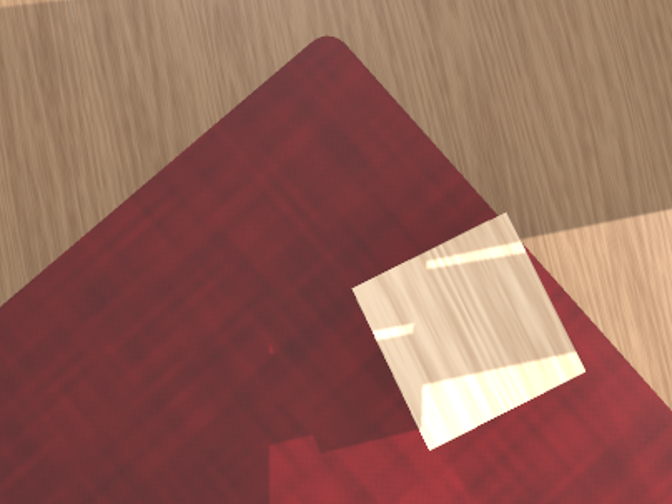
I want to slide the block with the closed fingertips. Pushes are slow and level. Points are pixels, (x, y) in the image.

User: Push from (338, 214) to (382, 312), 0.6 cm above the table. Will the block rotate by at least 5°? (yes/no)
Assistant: yes
